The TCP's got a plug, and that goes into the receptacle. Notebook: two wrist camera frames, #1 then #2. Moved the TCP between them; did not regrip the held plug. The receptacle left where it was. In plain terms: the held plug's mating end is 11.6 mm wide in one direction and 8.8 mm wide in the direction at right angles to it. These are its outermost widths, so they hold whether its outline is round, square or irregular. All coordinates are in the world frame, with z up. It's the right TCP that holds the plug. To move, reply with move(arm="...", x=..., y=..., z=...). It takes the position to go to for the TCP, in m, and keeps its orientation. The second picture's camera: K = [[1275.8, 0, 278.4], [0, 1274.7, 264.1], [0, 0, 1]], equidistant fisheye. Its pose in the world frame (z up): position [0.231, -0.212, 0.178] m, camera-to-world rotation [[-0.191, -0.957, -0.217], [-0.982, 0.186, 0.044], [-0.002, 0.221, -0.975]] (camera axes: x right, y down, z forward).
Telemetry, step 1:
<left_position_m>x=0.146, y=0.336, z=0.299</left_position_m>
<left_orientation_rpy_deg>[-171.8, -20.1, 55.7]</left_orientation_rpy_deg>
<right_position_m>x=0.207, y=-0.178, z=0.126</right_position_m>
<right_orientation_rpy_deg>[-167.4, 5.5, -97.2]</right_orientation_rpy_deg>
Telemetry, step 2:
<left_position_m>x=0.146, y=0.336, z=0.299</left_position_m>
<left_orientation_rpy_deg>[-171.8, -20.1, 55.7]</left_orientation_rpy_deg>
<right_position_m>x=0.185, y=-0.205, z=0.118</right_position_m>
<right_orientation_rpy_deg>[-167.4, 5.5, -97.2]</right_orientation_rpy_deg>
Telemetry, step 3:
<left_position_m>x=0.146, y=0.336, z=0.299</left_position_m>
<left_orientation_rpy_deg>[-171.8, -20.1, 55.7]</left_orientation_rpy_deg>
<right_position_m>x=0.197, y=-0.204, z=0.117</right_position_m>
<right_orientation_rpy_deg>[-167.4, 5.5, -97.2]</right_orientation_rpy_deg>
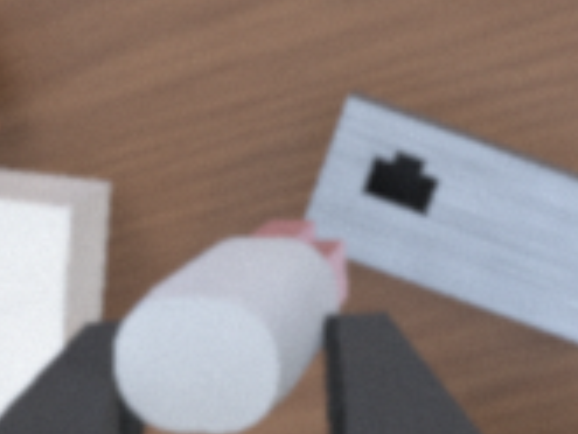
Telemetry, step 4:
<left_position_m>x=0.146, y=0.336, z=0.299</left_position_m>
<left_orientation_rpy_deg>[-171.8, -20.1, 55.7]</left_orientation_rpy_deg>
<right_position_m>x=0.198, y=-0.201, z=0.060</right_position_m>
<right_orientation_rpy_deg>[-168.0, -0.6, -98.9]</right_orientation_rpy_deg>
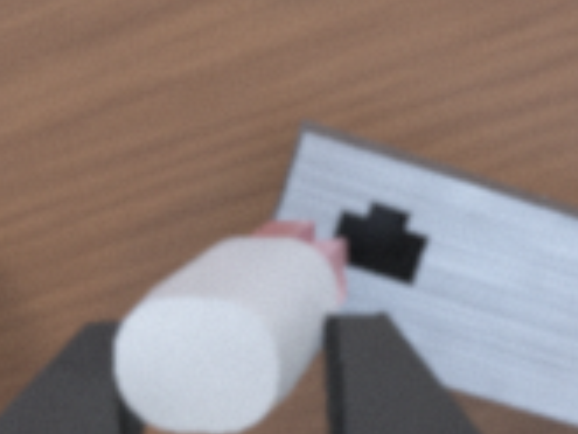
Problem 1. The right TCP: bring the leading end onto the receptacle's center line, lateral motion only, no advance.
move(arm="right", x=0.194, y=-0.211, z=0.060)
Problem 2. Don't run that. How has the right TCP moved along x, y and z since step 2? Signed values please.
x=0.013, y=0.004, z=-0.058
